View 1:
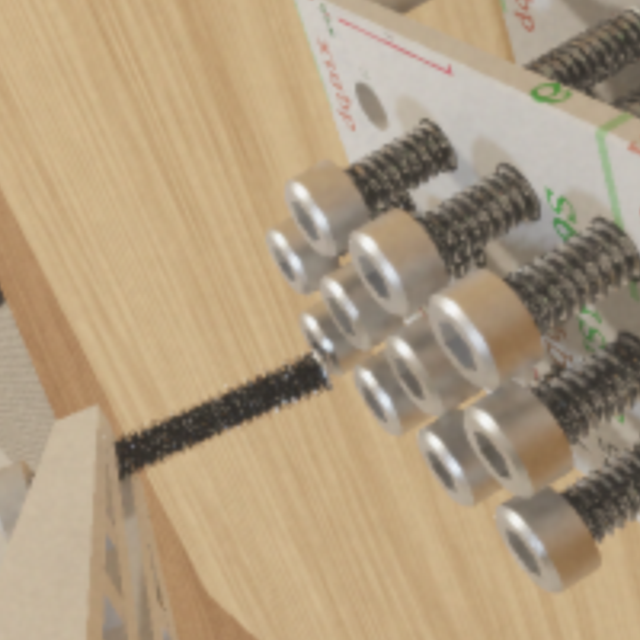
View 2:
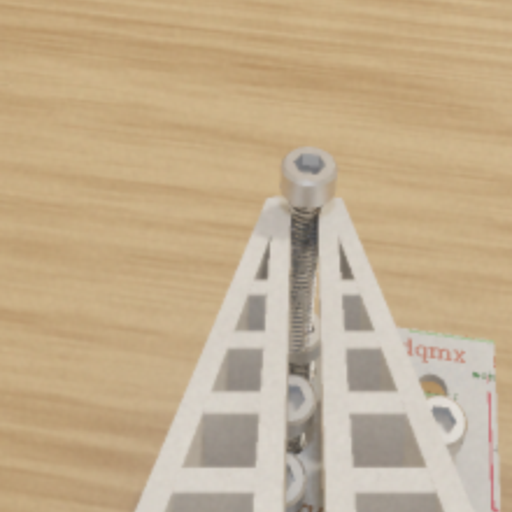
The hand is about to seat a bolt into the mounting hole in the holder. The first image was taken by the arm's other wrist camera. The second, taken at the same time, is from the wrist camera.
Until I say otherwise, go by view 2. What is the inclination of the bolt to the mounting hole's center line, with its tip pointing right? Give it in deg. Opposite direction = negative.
0
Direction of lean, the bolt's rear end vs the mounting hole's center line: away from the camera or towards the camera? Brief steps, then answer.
Tip at [294, 341]
30 mm back along its center line: [304, 225]
If it were straight, that would be at [297, 248]
The difference has a component of 25.2 px away from the camera
At about 5.15 px/mm, that's 25.2 / 5.15 = 4.9 mm
Its rear end leans asin(4.9 / 30) = 9° that way, so its tip points towards the camera
So: Away
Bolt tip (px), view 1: [324, 368]
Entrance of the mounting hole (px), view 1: [371, 106]
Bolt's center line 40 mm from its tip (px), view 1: [27, 498]
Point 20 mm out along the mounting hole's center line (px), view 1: [225, 188]
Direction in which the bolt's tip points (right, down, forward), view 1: [0.92, -0.40, 0.00]
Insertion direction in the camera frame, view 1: [0.87, -0.48, 0.14]
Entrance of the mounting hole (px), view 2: [431, 389]
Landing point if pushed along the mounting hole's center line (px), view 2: [292, 386]
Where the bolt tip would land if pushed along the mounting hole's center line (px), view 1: [444, 297]
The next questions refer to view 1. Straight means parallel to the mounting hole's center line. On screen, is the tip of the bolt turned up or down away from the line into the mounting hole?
down
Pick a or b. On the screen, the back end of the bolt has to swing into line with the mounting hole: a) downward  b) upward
a
